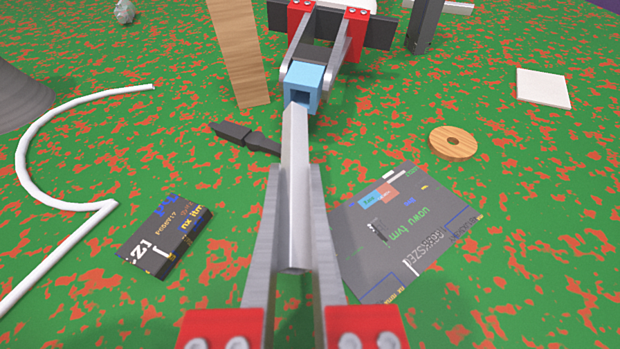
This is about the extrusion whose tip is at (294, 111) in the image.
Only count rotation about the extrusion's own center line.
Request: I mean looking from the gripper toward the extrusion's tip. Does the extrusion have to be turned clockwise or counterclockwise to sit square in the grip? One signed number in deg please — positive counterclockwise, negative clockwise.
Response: 32
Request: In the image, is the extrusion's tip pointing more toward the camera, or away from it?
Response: away
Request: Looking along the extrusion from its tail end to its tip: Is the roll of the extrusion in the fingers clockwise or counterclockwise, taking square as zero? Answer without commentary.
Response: clockwise
